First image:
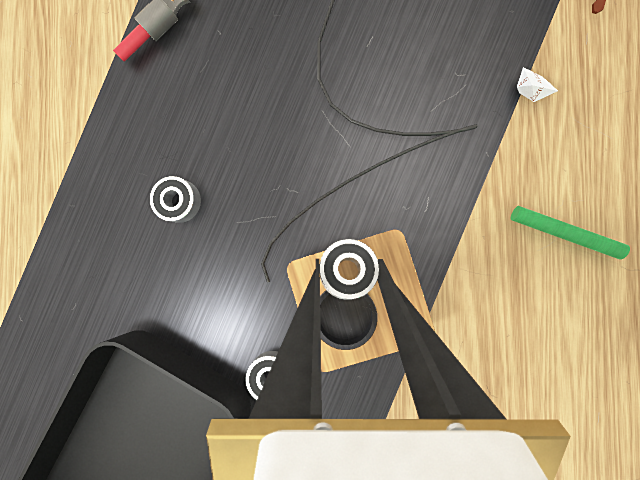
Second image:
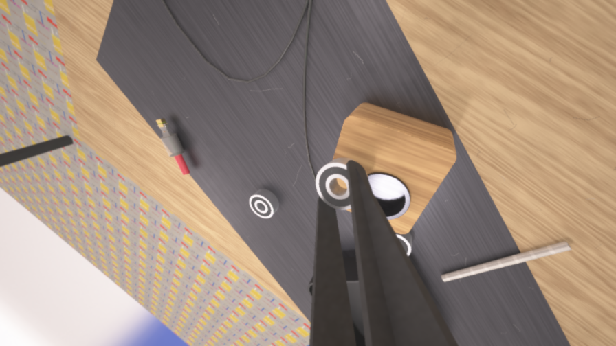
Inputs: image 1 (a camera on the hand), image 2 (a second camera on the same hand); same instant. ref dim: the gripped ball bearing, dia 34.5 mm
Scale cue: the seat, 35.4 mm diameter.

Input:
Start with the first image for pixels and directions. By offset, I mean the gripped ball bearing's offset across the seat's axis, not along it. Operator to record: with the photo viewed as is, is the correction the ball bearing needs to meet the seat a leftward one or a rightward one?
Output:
Leftward
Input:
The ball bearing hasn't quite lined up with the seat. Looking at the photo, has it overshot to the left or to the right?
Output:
It has overshot to the right.
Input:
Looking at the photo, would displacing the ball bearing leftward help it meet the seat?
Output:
Yes
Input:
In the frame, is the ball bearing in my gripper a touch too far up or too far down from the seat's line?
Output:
up
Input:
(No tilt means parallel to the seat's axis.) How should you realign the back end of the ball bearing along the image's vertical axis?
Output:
Tilt it down
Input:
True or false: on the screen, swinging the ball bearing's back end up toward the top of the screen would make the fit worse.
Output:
True
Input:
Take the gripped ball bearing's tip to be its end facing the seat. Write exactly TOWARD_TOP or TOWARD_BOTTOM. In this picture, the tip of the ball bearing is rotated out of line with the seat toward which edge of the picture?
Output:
TOWARD_BOTTOM
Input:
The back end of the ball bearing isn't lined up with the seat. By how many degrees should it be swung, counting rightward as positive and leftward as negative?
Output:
-5°
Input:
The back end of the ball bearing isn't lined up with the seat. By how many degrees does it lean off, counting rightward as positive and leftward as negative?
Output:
+5°
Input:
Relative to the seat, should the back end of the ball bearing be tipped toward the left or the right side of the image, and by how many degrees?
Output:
Toward the left side, 5 degrees
